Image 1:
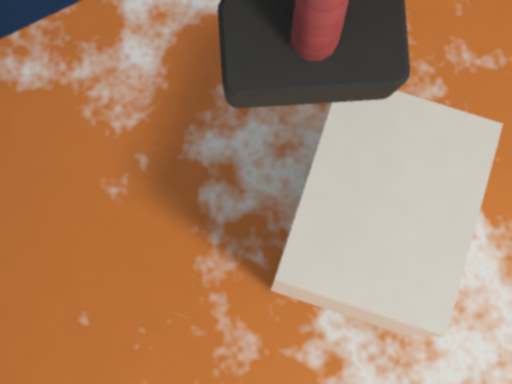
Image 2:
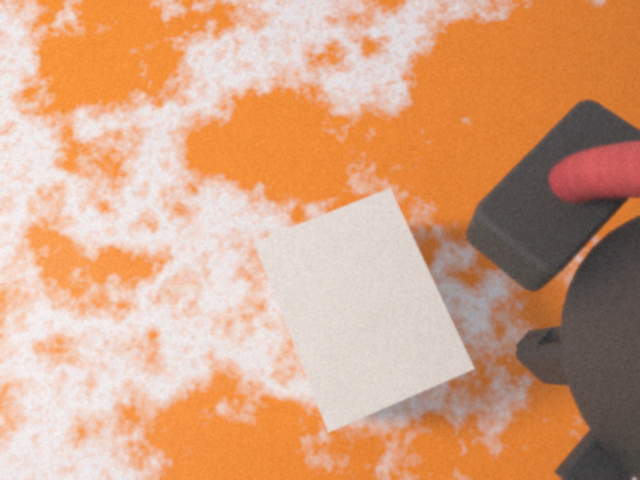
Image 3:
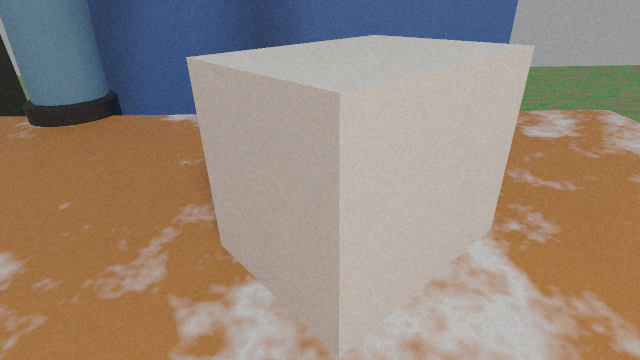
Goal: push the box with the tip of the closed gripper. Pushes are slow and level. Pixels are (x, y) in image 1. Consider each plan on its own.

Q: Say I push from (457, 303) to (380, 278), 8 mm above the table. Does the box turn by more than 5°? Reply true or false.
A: true

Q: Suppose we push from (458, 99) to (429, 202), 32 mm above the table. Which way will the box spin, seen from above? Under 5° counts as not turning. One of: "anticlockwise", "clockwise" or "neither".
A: clockwise

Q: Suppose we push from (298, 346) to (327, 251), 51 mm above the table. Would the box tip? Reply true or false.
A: false

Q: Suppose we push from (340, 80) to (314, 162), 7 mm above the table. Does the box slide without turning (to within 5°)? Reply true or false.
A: false

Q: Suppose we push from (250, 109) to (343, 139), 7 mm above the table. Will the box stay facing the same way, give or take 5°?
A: No

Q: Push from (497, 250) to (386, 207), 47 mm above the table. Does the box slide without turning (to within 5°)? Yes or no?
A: No

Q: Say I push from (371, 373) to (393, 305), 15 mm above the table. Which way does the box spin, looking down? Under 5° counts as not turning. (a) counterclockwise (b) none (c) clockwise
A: a

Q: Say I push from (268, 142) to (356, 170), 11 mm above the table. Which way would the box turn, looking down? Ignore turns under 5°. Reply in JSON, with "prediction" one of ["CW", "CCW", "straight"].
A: {"prediction": "CW"}

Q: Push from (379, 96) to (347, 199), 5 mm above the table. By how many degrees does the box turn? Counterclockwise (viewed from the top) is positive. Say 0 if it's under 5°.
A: 26
